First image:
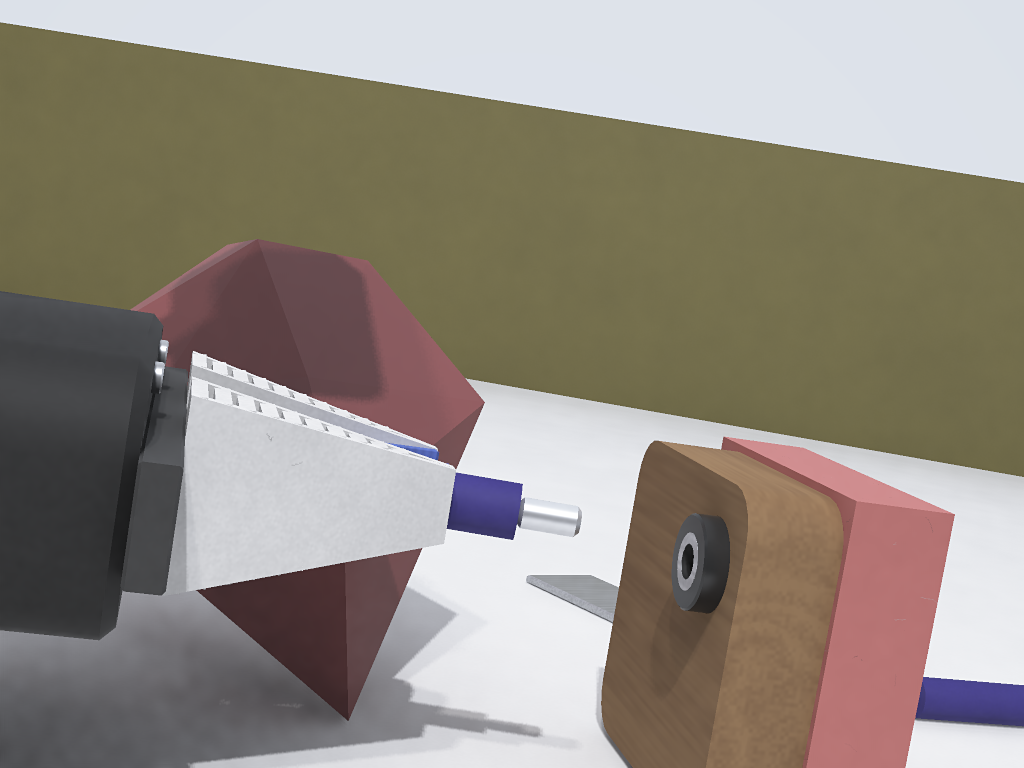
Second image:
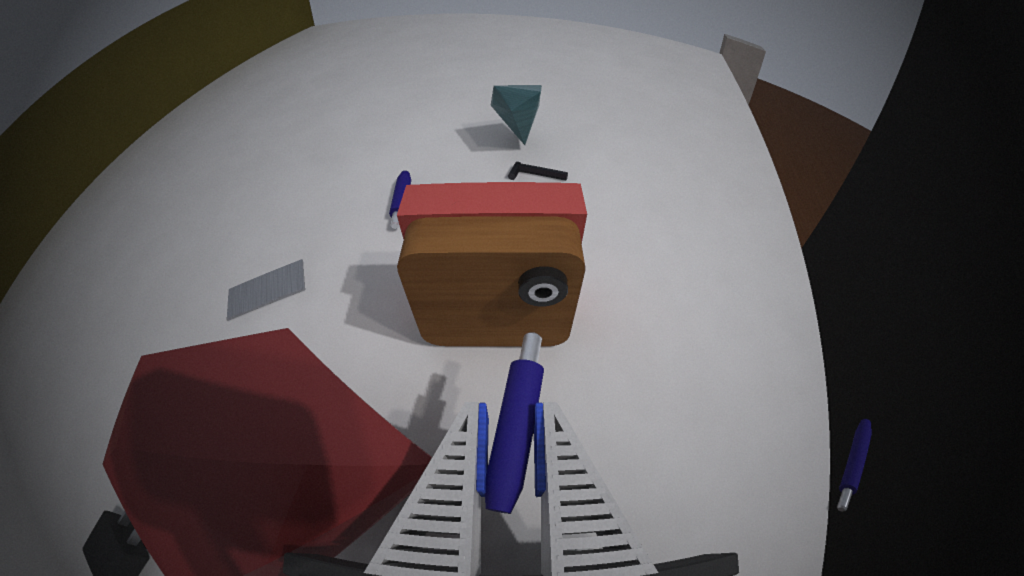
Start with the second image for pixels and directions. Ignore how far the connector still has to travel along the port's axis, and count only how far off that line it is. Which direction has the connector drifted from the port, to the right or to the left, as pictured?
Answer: It has drifted to the left.

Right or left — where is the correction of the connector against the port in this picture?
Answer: Right

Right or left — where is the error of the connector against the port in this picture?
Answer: Left

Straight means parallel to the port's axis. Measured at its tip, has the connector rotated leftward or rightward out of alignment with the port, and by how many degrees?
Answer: Rightward, 10.8°

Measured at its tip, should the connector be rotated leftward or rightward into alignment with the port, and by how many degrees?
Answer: Leftward, 10.8°

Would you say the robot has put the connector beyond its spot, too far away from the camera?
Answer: No

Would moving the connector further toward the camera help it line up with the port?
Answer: No

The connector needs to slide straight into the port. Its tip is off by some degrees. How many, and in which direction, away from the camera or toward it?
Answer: 1.5 degrees, away from the camera.
